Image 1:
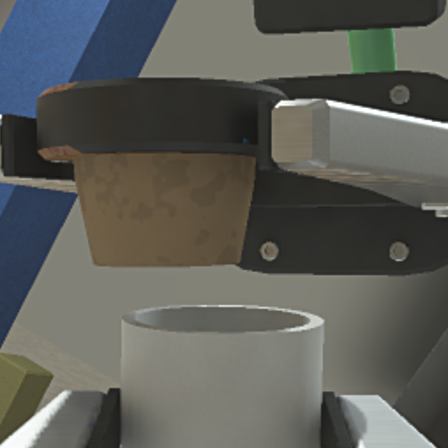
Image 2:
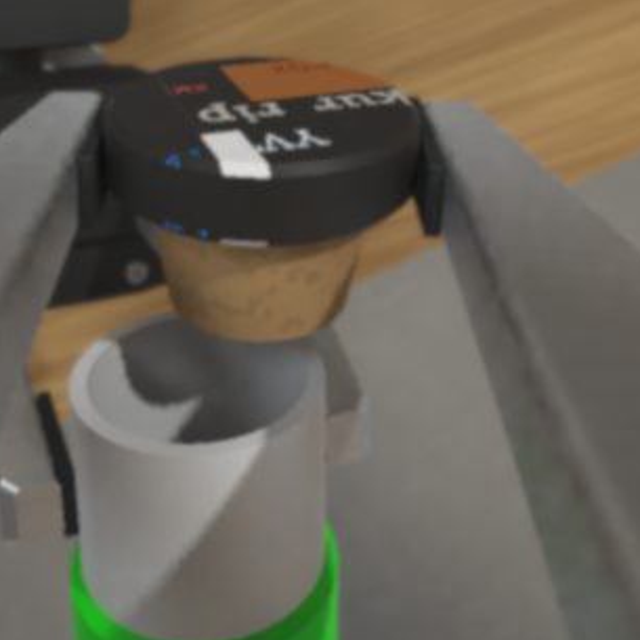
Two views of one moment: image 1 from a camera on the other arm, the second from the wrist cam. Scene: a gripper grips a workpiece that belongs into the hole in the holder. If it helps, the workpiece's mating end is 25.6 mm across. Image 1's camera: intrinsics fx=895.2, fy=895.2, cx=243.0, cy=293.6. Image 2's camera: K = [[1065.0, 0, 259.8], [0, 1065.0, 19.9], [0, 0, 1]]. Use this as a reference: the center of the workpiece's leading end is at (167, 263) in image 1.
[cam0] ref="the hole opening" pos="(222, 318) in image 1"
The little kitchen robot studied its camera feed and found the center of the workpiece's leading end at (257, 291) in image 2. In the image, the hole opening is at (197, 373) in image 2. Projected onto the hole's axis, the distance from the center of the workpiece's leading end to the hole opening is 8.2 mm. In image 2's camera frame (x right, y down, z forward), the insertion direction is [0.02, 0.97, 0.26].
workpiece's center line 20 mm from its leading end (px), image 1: (164, 123)
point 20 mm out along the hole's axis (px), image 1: (225, 182)
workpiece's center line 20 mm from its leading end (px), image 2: (261, 136)
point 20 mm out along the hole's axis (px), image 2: (192, 217)
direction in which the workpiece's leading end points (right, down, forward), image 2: [-0.02, 0.96, 0.28]
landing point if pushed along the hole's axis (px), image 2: (259, 352)
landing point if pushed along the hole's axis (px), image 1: (166, 318)

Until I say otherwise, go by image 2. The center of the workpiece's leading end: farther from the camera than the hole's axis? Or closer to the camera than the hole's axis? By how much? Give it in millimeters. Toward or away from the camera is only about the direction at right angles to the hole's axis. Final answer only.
farther, 4 mm

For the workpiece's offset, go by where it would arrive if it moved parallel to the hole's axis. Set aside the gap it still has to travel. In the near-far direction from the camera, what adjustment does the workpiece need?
Move it nearer the camera.

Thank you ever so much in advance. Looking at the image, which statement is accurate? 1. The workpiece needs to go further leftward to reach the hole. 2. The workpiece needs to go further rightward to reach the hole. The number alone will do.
1

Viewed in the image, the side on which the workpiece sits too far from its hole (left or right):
Right

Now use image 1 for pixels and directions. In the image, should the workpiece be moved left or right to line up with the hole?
Right

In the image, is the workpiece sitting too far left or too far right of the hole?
Left
